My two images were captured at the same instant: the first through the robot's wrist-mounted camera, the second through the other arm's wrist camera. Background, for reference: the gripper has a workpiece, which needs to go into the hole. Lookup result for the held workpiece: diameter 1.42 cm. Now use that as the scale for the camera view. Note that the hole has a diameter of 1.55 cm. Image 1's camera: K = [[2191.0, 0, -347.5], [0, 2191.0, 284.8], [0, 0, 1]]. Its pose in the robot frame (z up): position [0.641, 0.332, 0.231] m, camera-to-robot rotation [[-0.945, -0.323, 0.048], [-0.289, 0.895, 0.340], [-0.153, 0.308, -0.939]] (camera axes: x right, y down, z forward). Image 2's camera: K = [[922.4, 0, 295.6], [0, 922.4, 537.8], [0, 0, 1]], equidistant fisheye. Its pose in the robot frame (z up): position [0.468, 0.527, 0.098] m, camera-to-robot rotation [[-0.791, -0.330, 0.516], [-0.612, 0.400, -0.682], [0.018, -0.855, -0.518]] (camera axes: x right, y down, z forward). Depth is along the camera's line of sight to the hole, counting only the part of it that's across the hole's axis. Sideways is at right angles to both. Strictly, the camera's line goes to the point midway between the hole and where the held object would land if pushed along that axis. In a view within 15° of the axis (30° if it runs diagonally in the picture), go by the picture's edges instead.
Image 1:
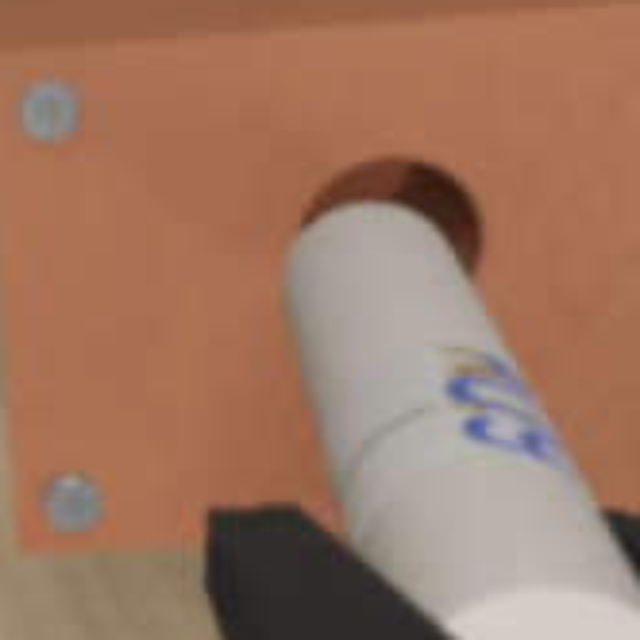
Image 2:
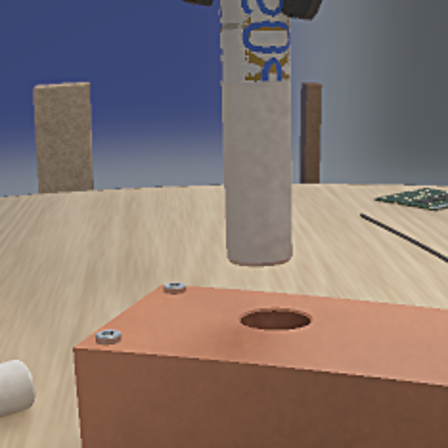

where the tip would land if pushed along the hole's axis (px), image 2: [259, 315]
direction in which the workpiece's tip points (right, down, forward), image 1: [0.19, -0.28, 0.94]
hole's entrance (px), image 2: [275, 318]
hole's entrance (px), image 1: [391, 245]
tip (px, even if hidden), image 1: [367, 282]
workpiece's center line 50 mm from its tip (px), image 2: [255, 29]
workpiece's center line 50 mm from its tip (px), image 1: [459, 508]
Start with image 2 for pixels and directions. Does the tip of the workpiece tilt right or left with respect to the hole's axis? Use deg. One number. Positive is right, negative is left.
2
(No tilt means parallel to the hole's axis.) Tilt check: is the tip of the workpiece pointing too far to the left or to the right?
right
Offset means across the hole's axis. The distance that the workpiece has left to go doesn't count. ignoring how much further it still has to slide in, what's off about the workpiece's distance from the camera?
it's too far
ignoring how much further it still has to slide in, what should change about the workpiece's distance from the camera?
make it closer
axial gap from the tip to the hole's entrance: 13 mm
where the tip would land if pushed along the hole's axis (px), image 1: [345, 238]
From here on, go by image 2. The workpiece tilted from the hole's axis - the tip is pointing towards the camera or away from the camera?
towards
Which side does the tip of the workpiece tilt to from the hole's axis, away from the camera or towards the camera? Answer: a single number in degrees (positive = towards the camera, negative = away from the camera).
2
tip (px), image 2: [259, 260]
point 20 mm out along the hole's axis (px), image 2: [276, 229]
